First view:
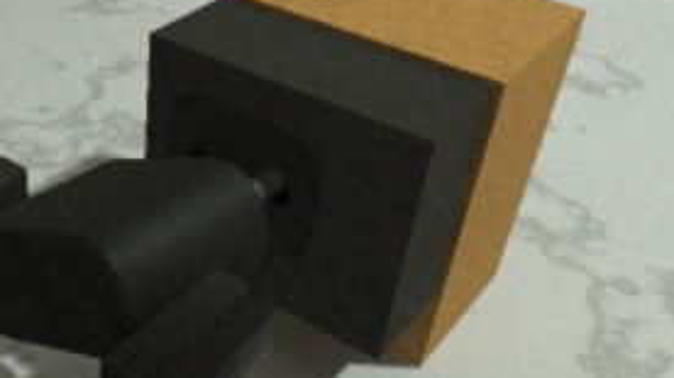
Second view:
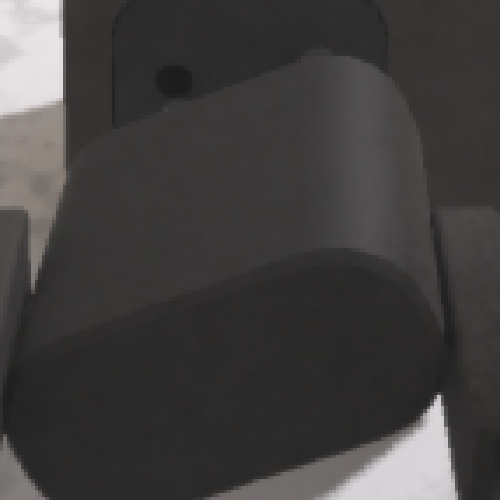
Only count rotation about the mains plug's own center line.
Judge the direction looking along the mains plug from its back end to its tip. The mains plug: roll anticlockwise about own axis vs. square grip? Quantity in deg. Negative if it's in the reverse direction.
24.3

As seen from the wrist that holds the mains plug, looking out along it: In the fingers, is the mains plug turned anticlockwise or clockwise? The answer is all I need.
Anticlockwise

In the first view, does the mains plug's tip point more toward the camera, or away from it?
Away
